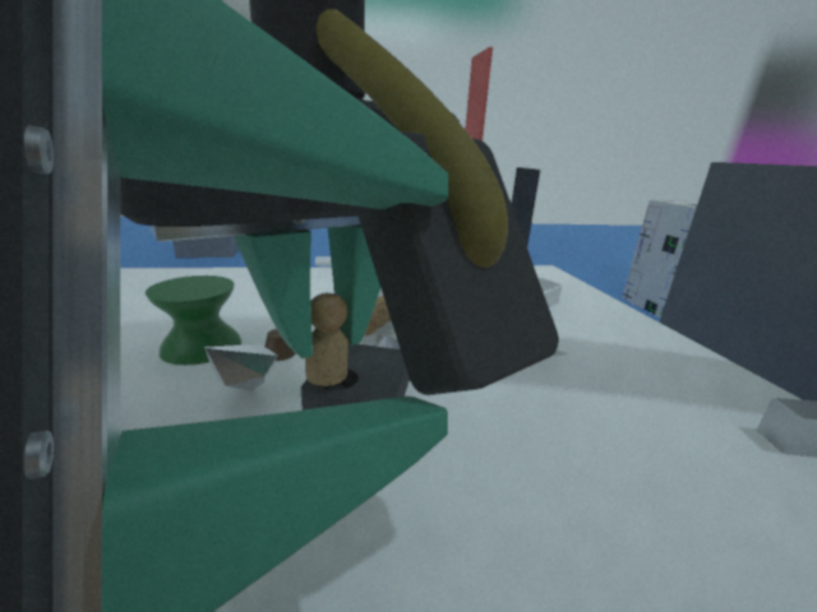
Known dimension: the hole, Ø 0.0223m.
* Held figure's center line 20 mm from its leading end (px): (326, 341)
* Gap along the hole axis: 5.2 mm
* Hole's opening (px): (338, 378)

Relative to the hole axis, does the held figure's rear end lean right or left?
Right

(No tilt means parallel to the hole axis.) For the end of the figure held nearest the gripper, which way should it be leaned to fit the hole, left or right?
left
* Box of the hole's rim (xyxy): [317, 368, 358, 390]

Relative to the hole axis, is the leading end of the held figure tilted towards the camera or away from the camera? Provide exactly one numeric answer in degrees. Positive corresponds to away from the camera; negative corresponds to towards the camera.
1
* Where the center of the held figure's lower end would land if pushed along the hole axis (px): (326, 382)
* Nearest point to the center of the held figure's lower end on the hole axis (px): (338, 370)
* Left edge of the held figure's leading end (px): (306, 375)
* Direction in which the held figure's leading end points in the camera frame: [-0.09, 0.92, 0.39]

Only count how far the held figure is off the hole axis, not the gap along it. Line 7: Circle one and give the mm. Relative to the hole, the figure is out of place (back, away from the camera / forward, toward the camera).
Forward, toward the camera, 3.3 mm

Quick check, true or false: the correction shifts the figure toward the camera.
False
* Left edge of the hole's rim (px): (317, 379)
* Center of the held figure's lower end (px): (326, 374)
